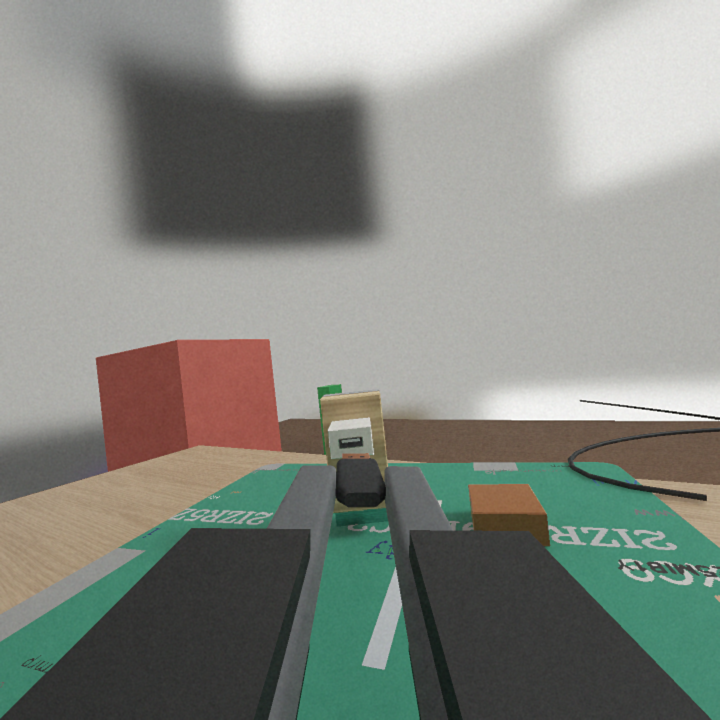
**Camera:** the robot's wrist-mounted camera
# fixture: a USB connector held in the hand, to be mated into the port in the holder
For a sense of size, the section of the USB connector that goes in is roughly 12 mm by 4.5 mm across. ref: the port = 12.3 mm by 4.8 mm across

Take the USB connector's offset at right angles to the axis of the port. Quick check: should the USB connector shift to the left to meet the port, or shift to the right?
It should shift to the left.

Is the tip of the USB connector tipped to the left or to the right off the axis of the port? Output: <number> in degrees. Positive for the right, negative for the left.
-4

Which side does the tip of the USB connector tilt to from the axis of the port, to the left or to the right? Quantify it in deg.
left, 4°

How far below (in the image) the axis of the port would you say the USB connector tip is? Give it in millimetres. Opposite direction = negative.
1

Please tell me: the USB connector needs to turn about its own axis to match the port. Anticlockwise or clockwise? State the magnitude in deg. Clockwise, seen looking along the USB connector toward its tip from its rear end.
anticlockwise, 7°

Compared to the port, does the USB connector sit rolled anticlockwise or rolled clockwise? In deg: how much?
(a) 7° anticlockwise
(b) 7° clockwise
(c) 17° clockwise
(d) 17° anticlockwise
b

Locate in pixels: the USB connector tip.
(355, 458)

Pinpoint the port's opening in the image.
(350, 442)

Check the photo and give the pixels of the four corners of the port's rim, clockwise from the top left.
(338, 439), (362, 436), (362, 446), (339, 448)

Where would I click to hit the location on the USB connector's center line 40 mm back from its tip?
(361, 493)

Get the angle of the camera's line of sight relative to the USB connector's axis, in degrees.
17°

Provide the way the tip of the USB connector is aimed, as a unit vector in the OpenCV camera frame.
[-0.06, -0.01, 1.00]

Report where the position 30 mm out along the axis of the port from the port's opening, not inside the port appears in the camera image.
(348, 459)

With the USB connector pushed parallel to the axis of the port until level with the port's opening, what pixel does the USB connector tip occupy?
(356, 444)

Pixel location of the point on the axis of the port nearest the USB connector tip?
(349, 456)
